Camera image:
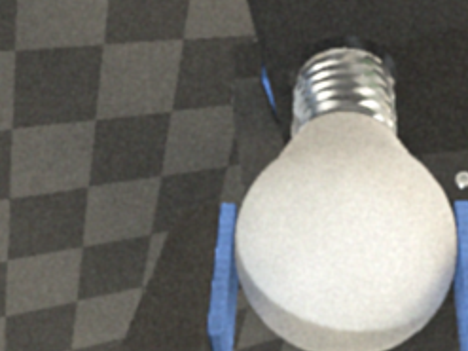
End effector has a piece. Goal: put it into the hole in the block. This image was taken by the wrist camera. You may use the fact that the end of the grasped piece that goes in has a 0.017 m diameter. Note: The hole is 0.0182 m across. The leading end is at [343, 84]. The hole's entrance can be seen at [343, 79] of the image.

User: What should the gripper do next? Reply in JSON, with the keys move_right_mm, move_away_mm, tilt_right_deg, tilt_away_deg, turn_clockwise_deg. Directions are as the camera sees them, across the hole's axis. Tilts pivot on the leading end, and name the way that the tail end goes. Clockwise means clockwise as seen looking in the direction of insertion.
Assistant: {"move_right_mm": 0.0, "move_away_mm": 0.0, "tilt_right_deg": 0, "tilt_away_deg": 0, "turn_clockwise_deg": 0}
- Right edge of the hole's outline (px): [397, 78]
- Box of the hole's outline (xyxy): [290, 35, 397, 120]
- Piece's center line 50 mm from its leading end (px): [345, 321]
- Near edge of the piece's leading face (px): [343, 47]
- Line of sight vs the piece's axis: 39 degrees
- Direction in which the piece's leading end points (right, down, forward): [0.04, -0.76, 0.65]
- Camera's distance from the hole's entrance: 15.8 cm
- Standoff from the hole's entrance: 1.4 mm
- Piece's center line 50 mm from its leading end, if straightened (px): [345, 321]
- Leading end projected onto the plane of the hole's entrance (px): [343, 79]
